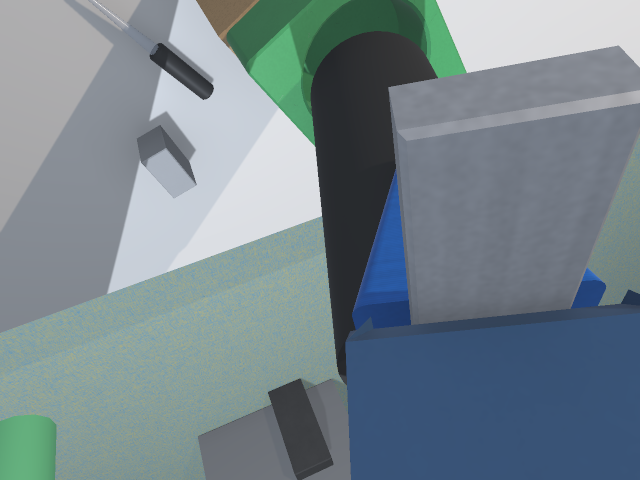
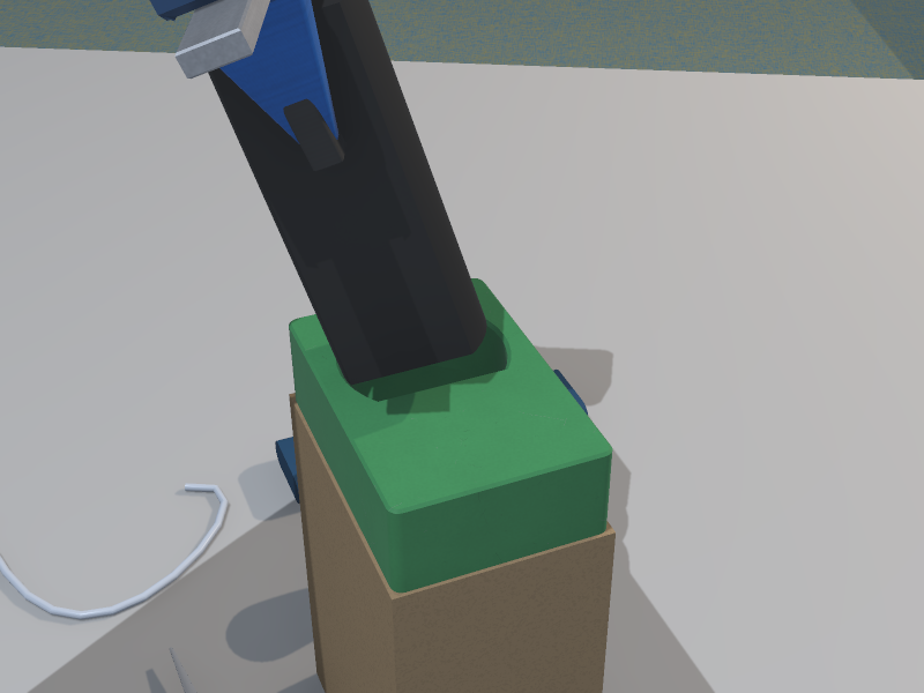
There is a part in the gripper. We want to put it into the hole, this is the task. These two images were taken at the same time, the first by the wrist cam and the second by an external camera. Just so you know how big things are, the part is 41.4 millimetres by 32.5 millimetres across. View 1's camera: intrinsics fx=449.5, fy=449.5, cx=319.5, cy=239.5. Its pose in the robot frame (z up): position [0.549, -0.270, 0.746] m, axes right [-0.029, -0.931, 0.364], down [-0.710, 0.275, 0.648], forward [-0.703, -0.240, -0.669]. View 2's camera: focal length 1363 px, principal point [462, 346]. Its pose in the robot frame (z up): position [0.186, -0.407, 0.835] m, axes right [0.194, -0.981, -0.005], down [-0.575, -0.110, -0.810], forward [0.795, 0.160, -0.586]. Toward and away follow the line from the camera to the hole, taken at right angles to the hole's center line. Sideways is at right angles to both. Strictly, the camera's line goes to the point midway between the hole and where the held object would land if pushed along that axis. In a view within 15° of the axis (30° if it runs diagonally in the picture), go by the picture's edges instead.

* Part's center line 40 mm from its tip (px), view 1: [392, 165]
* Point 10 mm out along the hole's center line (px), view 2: [422, 324]
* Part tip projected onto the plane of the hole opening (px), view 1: [363, 86]
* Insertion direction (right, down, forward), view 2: [0.00, 0.81, 0.59]
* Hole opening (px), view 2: [423, 353]
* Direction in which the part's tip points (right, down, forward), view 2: [0.31, 0.80, 0.52]
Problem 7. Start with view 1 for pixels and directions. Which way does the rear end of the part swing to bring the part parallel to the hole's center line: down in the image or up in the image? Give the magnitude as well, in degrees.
Up, 13 degrees
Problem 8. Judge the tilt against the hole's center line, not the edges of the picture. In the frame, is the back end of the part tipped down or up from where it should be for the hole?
down
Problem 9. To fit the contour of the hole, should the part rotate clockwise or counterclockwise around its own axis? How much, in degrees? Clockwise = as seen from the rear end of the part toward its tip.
Counterclockwise, 23 degrees
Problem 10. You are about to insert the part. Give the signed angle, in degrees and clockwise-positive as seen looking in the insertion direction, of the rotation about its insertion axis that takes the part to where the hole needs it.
-23°
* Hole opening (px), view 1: [368, 71]
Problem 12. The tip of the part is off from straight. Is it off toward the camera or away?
away
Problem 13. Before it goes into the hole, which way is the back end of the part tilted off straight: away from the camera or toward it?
The back end is tilted 12° toward the camera.
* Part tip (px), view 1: [371, 94]
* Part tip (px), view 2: [413, 345]
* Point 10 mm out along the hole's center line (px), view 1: [381, 83]
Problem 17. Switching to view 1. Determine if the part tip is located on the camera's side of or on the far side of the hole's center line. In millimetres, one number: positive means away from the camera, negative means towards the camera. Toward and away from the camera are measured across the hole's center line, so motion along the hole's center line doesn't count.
+3
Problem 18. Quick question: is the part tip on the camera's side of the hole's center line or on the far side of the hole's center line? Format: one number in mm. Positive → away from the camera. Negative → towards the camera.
+3
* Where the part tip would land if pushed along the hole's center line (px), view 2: [414, 364]
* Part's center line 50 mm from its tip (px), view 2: [349, 186]
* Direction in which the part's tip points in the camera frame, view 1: [-0.06, -0.71, 0.70]
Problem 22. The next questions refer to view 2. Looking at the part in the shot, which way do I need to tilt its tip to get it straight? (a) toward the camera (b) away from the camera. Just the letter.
b
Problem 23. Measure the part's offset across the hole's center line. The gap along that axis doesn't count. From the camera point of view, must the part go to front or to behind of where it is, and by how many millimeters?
To behind, 5 mm
